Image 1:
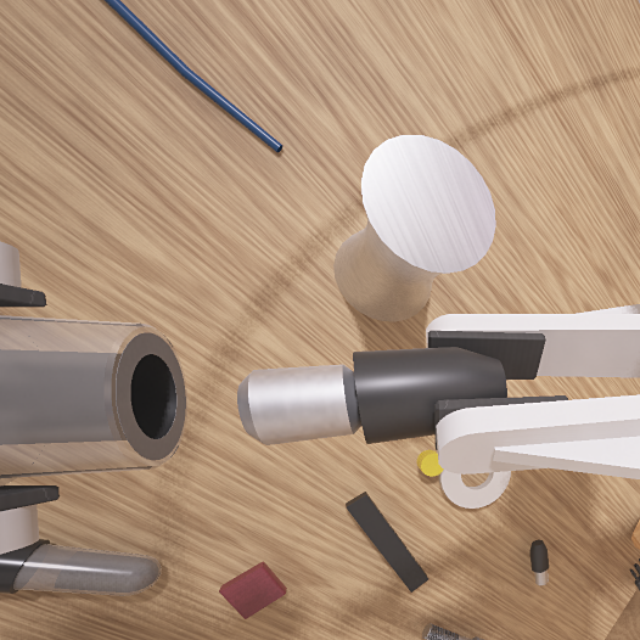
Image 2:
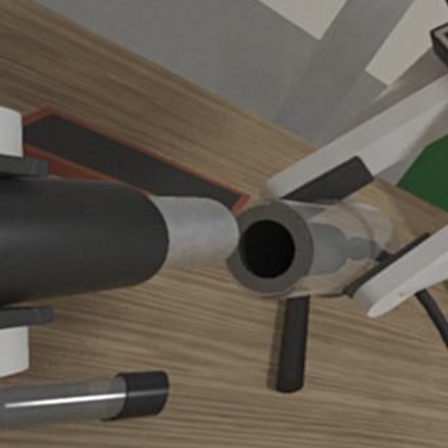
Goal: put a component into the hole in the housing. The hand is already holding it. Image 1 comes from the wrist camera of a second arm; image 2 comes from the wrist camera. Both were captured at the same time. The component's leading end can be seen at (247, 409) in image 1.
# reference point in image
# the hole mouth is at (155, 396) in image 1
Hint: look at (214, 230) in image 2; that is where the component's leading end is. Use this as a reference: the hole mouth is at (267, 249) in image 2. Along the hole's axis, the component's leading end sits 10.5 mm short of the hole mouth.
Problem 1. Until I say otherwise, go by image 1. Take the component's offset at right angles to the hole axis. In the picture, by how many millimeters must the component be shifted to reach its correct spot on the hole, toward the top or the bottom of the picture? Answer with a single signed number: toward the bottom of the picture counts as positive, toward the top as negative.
-1.8 mm
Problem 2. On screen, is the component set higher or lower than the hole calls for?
lower
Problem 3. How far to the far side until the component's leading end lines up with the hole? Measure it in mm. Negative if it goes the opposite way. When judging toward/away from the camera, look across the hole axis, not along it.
2.8
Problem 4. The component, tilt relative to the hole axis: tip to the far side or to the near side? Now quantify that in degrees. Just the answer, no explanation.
0°
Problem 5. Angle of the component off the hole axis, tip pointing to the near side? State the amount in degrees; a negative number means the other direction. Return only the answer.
0
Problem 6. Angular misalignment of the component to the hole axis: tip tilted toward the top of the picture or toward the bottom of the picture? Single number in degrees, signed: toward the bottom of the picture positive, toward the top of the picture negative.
6
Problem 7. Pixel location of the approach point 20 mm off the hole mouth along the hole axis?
(330, 396)
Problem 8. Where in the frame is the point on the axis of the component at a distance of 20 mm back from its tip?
(402, 394)
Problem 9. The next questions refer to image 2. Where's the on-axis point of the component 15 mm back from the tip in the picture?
(105, 235)
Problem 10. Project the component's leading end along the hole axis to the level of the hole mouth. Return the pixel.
(271, 232)
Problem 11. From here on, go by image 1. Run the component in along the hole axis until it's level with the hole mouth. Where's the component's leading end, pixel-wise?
(144, 410)
